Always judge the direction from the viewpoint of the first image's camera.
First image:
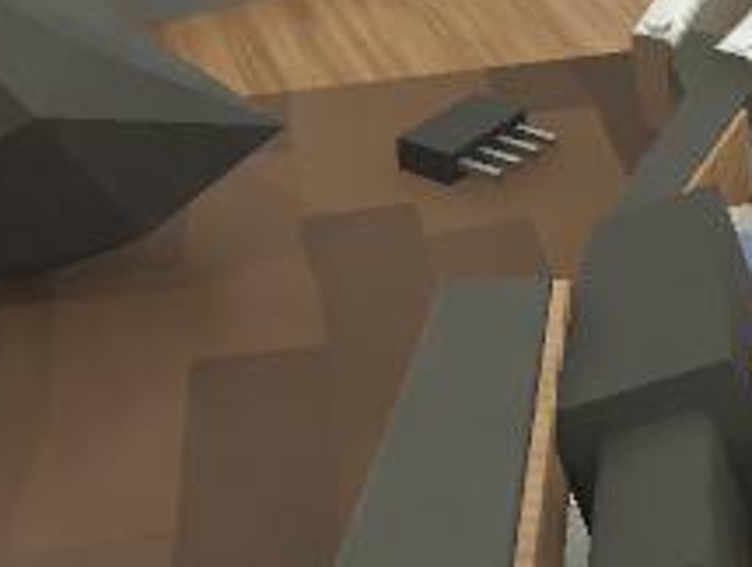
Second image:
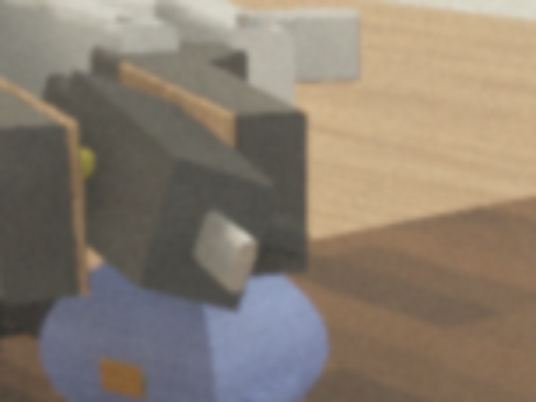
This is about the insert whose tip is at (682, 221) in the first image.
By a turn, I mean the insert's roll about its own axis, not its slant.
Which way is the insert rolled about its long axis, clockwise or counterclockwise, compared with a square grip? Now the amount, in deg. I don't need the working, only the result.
counterclockwise, 19°

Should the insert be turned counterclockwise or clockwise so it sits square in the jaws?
clockwise
